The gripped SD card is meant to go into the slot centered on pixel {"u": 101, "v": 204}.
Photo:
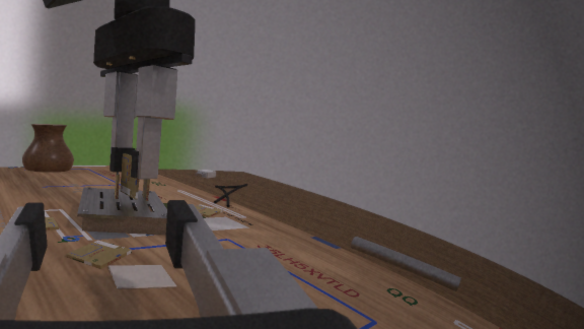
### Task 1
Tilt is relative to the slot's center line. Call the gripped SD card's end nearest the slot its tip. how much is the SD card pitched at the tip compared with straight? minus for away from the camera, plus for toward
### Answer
-4.0°
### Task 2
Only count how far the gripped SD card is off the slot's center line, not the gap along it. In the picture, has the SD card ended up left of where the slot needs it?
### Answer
No
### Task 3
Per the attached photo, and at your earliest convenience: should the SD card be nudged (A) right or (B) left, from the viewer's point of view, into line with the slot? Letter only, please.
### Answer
B
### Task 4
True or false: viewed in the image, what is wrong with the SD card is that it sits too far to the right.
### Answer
True
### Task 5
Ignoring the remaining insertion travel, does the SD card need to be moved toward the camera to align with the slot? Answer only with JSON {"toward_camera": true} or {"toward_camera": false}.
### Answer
{"toward_camera": true}
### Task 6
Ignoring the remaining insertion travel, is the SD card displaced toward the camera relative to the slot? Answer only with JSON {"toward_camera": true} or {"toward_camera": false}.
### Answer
{"toward_camera": false}
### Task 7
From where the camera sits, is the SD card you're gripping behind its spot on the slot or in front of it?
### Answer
Behind
